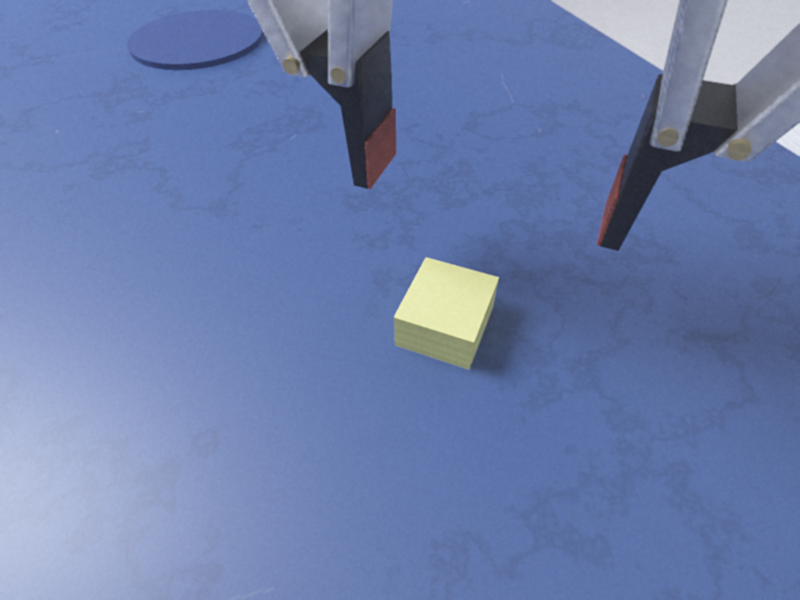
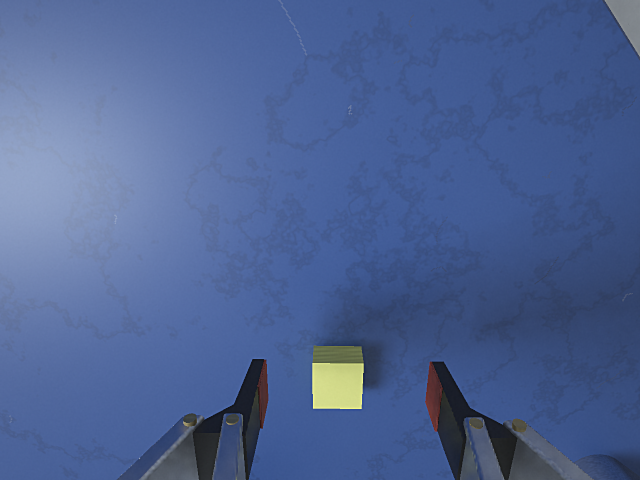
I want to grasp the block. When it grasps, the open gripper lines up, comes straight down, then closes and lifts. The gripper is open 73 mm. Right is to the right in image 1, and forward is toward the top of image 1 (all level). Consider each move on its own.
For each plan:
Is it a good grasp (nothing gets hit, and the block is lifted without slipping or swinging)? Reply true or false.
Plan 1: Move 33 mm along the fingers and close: false
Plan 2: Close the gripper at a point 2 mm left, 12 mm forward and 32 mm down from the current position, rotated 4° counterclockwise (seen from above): false
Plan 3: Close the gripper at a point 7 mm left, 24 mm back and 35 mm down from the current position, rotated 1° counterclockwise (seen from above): true
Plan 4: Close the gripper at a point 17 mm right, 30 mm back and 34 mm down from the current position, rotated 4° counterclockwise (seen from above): false
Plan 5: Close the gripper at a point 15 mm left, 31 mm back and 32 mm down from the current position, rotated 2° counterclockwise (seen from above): true
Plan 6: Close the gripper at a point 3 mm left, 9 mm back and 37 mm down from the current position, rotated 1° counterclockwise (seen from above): true
